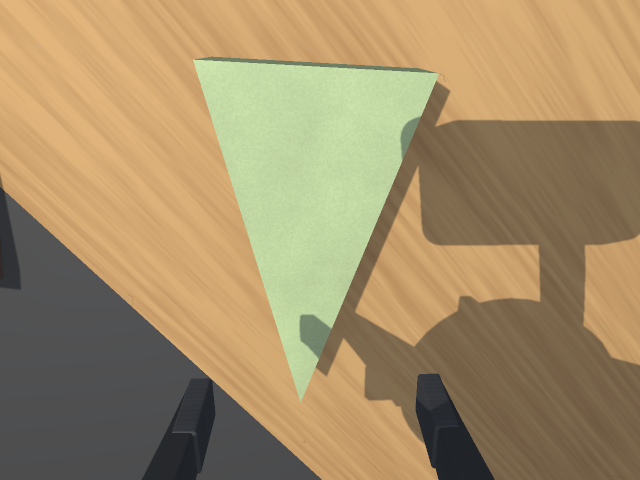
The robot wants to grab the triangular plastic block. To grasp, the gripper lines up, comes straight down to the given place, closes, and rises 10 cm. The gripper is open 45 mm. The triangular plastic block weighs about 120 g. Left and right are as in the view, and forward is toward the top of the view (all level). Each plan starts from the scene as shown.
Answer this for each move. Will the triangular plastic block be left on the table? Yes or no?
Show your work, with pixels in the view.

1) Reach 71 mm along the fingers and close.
Open fingertips: (249, 266) and (377, 263)
Their height above the table: 23 mm
Way in: clear.
The fingers overlap it by 8 mm from their tips.
Width at the pads: 33 mm
Once gripped, the pads press on it about 15° from head-on.
Weight: about 120 g
Center of mass: (310, 185), 27 mm horizontally from the middle of where it's gripped
The pads can hold that.
Answer: No

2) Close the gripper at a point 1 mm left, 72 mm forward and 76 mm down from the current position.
Open fingertips: (235, 47) and (380, 46)
Their height above the table: 18 mm
Way in: a finger hits the triangular plastic block at (228, 65).
Answer: Yes

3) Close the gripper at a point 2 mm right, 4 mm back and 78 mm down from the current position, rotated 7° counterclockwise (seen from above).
Open fingertips: (259, 275) and (380, 260)
Their height above the table: 15 mm
Way in: clear.
The fingers overlap it by 15 mm from their tips.
Width at the pads: 31 mm
Once gripped, the pads press on it about 15° from head-on.
Weight: about 120 g
Center of mass: (310, 185), 32 mm horizontally from the middle of where it's gripped
The pads can hold that.
Answer: No

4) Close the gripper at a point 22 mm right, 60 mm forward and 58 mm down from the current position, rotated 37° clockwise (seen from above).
Open fingertips: (325, 40) and (447, 137)
Their height above the table: 36 mm
Way in: clear.
Between the pads: nothing. They close 6 mm short of it.
Answer: Yes

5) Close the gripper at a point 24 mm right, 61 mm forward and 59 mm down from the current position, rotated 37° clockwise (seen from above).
Open fingertips: (333, 38) and (453, 134)
Their height above the table: 35 mm
Way in: clear.
Between the pads: nothing. They close 4 mm short of it.
Answer: Yes
